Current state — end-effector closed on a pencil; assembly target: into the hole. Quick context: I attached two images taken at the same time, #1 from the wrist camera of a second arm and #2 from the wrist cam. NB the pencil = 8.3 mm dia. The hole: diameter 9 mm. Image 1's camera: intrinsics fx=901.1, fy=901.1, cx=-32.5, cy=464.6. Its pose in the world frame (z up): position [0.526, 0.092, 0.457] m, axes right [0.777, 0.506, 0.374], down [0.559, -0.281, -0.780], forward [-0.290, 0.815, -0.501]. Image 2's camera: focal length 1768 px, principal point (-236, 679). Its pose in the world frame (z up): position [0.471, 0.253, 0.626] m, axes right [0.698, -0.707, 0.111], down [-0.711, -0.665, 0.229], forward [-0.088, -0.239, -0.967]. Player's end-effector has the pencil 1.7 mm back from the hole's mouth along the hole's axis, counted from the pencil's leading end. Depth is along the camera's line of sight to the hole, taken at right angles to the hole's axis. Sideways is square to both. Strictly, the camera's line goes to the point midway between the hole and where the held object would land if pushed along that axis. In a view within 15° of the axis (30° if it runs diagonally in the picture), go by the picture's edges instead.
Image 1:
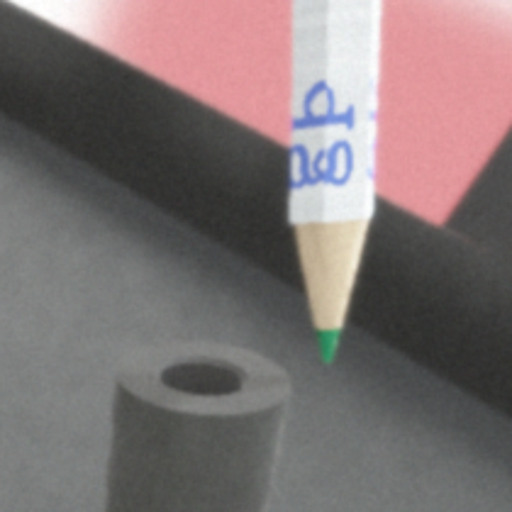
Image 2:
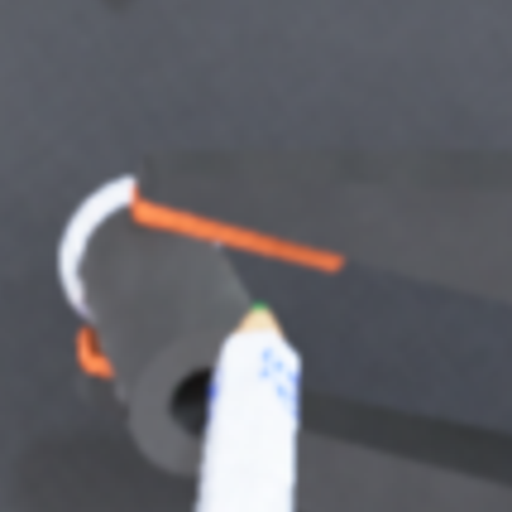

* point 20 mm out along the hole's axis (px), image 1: (226, 190)
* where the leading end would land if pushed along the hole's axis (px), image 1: (324, 375)
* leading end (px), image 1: (327, 361)
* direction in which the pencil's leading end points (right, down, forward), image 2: [0.25, -0.58, 0.78]
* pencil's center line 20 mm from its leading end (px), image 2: (253, 388)

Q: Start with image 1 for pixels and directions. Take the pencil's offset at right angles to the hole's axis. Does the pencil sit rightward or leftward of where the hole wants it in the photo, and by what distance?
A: Rightward, 13 mm

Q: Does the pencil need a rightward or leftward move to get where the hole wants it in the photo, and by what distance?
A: Leftward, 13 mm
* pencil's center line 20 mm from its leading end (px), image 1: (331, 167)
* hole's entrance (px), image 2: (210, 404)

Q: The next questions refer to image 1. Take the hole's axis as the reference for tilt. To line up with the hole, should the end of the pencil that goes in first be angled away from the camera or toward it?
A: away

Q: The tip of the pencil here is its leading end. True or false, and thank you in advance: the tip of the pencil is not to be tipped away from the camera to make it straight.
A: False
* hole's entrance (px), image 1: (201, 374)
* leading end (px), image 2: (260, 307)
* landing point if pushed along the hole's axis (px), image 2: (257, 300)

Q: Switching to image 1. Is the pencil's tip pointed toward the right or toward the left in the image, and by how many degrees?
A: Toward the right, 9°

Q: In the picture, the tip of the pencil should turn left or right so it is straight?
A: left
